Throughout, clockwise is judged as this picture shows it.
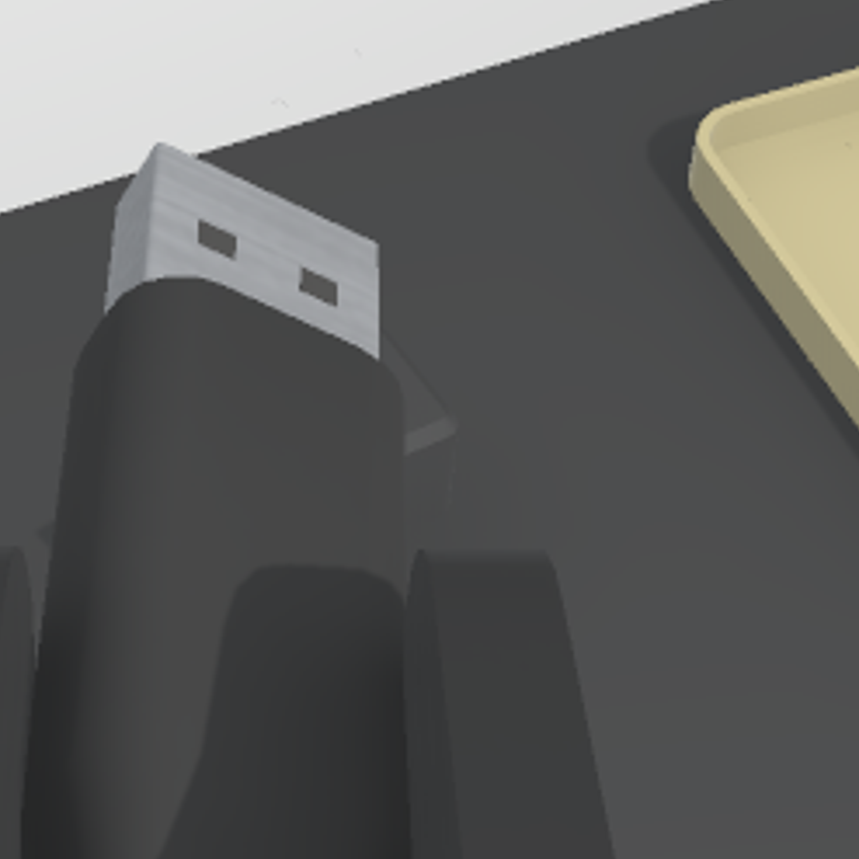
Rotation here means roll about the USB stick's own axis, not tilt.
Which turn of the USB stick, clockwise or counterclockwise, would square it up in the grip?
Counterclockwise
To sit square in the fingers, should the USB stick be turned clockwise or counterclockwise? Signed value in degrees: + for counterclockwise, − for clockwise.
28
